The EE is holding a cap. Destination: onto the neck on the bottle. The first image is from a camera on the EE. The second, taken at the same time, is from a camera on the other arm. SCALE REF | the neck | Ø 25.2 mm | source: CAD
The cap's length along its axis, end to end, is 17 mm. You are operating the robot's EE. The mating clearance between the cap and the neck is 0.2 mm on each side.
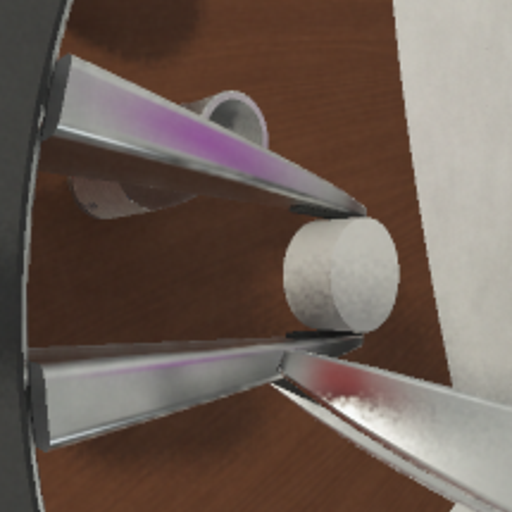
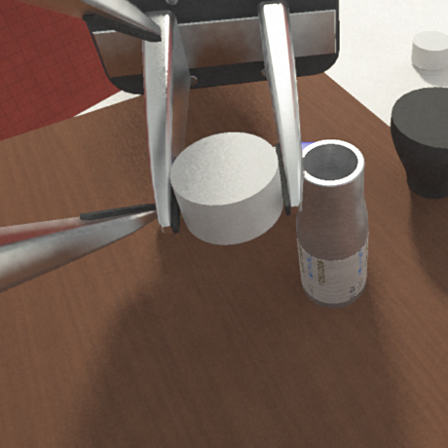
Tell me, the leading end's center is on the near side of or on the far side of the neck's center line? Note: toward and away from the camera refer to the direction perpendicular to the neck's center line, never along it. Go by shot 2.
Near side
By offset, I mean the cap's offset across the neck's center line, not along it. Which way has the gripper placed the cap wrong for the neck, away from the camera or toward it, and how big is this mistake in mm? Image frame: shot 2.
Toward the camera, 26.7 mm.
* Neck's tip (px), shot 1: x=235, y=138
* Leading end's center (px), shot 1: x=319, y=274
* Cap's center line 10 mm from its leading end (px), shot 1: x=347, y=274
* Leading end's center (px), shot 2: x=234, y=206
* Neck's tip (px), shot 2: x=330, y=161
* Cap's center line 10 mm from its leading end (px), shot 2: x=228, y=182
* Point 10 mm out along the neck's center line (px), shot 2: x=329, y=140
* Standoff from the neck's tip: 11.0 mm
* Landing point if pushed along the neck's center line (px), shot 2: x=239, y=229
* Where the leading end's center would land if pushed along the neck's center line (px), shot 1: x=291, y=275
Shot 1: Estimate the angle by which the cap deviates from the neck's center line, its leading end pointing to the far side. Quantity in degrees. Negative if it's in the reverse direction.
0
